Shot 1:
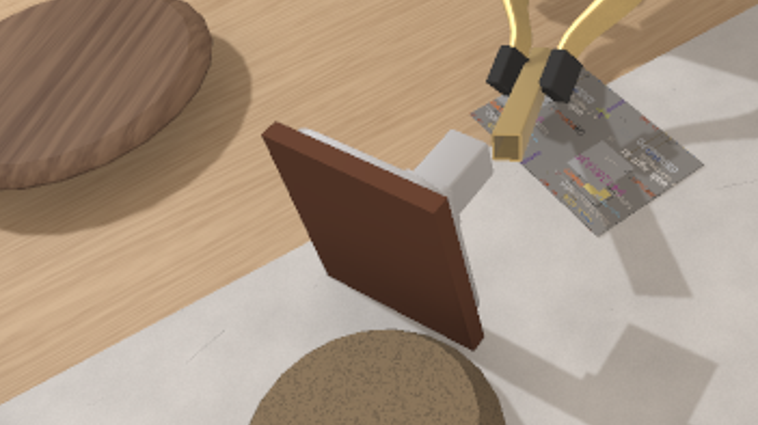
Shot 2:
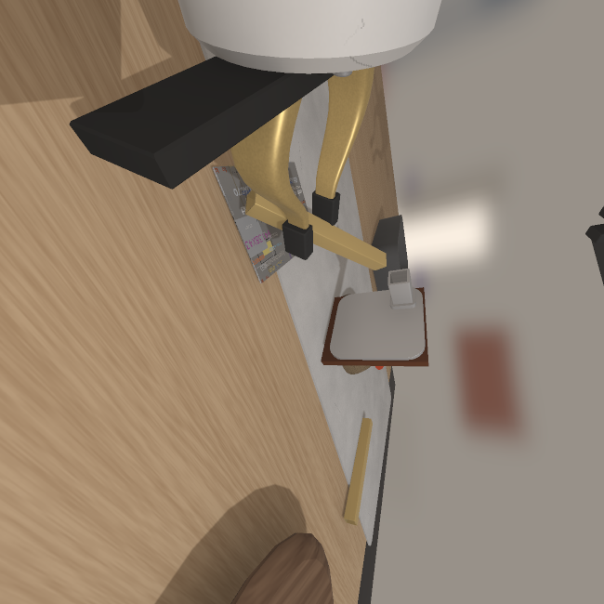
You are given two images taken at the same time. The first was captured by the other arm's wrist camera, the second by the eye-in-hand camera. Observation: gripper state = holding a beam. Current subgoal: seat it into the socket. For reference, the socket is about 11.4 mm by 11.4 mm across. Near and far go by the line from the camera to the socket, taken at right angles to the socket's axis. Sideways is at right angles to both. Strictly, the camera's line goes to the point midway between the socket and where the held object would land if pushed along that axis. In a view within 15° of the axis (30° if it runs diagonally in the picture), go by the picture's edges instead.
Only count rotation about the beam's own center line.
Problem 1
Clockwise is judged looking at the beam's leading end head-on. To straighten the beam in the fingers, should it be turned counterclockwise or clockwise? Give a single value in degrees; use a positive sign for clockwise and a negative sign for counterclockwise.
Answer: -9
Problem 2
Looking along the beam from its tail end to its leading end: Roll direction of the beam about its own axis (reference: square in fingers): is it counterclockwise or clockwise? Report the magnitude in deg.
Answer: 9° counterclockwise
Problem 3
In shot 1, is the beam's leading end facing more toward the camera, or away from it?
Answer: Toward
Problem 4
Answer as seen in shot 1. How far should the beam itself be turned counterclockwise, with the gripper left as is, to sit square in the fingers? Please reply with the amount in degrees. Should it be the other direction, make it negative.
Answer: +9
